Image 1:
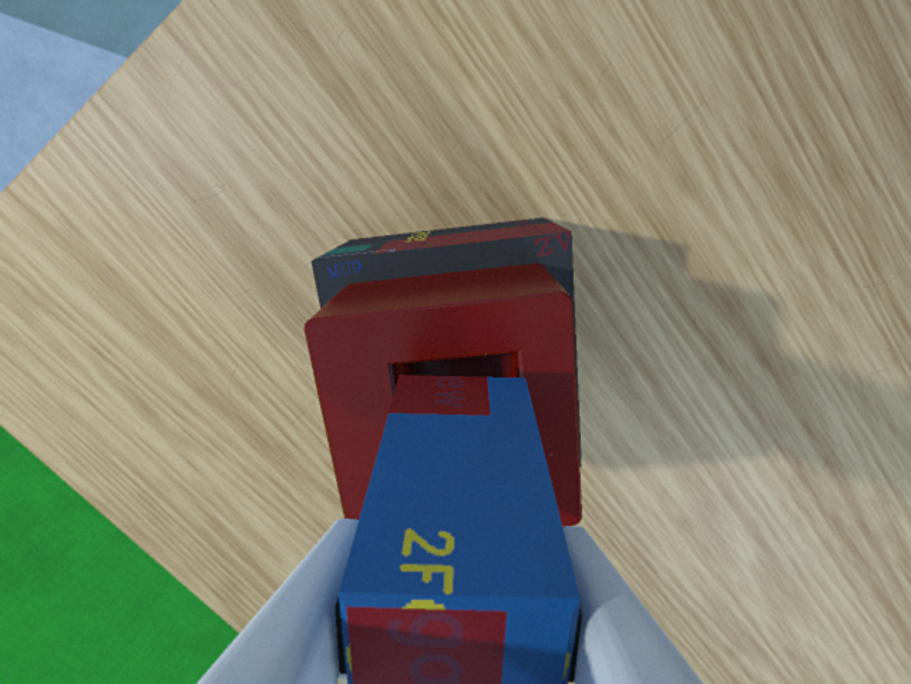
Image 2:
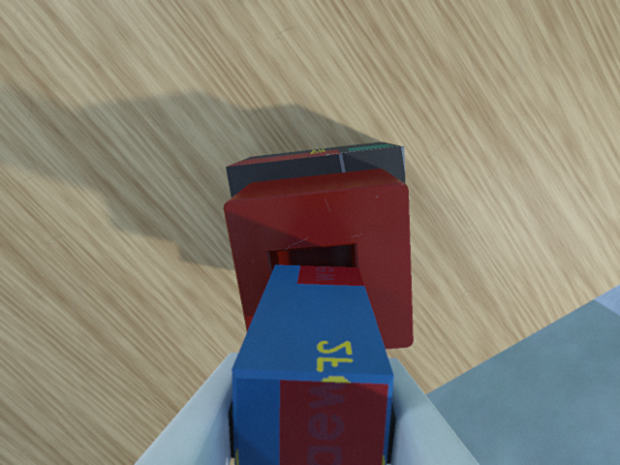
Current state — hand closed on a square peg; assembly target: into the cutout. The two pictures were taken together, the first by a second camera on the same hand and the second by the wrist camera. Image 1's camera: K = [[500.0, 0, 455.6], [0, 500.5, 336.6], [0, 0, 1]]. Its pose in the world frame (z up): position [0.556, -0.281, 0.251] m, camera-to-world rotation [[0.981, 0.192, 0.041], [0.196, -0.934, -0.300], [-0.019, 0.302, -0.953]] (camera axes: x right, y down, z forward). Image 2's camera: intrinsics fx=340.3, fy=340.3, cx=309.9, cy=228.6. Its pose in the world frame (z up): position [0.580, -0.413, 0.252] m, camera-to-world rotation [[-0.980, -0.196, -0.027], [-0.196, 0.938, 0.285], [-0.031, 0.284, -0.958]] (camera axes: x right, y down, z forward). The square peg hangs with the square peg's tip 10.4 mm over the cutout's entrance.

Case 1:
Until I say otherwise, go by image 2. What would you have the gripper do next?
Swing the square peg's back end 4.2° farther from the camera, pivoting on its tip. Roll it 7.6° counterclockwise, as seen from its back end. Move the square peg 1.8 mm closer to the camera. Then guide it straight in.
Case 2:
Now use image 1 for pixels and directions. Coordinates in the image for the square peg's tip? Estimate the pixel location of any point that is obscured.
(461, 428)
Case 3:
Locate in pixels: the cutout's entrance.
(461, 417)
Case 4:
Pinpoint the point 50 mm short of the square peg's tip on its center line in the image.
(458, 577)
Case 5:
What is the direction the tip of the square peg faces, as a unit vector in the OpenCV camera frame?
[0.02, -0.37, 0.93]
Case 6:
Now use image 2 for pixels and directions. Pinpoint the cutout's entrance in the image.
(316, 288)
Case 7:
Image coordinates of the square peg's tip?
(315, 303)
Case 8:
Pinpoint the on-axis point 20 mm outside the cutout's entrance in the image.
(315, 311)
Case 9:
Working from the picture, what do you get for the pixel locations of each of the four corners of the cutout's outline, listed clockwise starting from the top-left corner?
(268, 253), (354, 244), (361, 321), (280, 328)
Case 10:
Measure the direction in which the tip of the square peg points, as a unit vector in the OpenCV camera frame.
[0.03, -0.21, 0.98]
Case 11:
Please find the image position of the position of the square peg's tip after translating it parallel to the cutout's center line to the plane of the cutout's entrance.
(316, 291)
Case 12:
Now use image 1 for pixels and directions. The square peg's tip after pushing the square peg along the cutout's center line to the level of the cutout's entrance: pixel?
(461, 411)
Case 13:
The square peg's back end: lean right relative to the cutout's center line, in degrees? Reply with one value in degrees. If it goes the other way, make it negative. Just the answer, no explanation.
+0.1
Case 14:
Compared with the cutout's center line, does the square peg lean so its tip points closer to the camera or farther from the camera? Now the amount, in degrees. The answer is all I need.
closer, 4.2°
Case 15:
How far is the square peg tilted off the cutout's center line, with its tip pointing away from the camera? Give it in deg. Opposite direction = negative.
-4.2
